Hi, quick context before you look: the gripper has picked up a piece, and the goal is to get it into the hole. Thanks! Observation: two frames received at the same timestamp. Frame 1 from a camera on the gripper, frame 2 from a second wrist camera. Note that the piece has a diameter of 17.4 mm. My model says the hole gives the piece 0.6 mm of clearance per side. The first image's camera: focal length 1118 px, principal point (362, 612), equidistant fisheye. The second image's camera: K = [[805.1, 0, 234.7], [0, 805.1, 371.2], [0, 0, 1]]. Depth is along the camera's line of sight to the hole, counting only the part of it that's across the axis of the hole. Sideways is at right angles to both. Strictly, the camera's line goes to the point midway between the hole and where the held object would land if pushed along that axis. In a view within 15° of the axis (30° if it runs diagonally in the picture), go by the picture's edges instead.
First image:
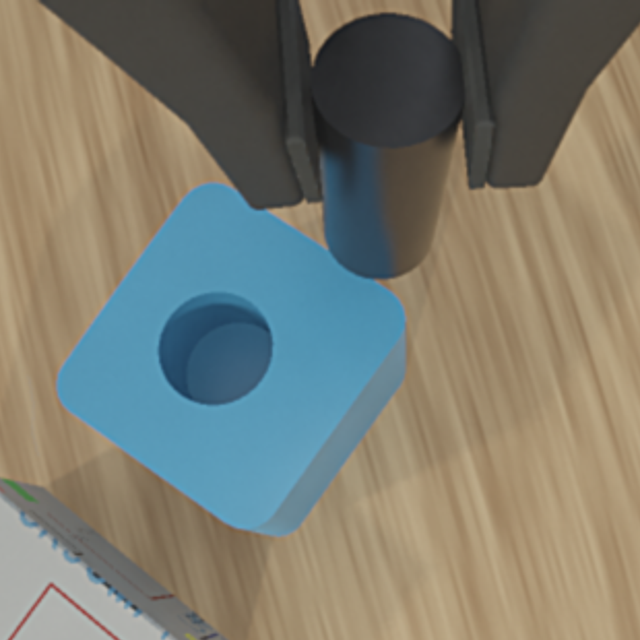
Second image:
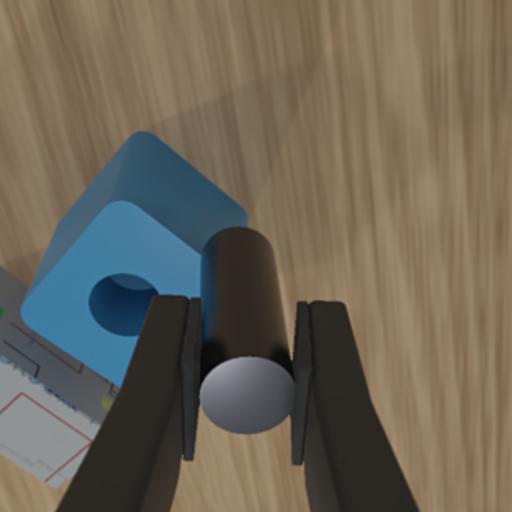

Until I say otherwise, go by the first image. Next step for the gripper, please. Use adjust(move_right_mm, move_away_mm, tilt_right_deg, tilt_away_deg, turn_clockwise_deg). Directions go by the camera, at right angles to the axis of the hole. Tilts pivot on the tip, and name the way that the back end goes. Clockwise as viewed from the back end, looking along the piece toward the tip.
adjust(-30.9, -7.4, -3, 0, 0)
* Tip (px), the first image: (379, 227)
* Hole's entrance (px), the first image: (215, 348)
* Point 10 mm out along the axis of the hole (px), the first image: (203, 335)
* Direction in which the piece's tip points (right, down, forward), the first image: [-0.01, -0.02, 1.00]
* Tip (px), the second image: (237, 260)
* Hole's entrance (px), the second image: (125, 305)
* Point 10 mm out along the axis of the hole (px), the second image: (120, 327)
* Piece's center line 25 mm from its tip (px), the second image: (242, 316)
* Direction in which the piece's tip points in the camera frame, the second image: [-0.03, -0.57, 0.82]
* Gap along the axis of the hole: 4.4 mm
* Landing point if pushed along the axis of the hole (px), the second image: (237, 251)
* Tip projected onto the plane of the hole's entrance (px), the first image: (379, 235)
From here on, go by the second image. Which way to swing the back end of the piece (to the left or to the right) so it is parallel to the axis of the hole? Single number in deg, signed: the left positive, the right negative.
+3
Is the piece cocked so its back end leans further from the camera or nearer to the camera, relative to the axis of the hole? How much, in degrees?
2° nearer
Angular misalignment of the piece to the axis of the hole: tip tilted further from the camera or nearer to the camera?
Further
